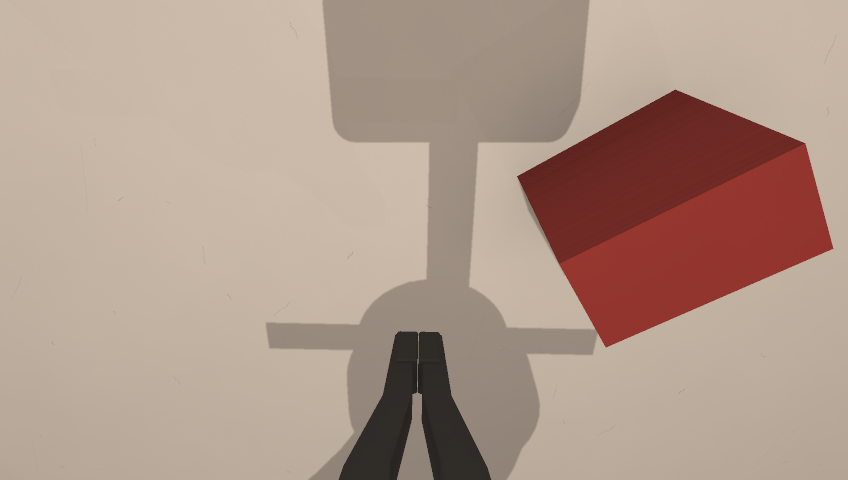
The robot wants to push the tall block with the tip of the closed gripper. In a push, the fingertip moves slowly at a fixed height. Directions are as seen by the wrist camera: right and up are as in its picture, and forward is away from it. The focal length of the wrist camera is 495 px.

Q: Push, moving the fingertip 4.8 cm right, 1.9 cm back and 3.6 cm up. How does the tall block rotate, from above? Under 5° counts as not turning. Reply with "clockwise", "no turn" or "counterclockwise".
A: clockwise

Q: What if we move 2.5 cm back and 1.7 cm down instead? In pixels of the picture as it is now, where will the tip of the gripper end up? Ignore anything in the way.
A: (417, 426)

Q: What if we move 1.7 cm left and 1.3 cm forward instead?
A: (370, 339)
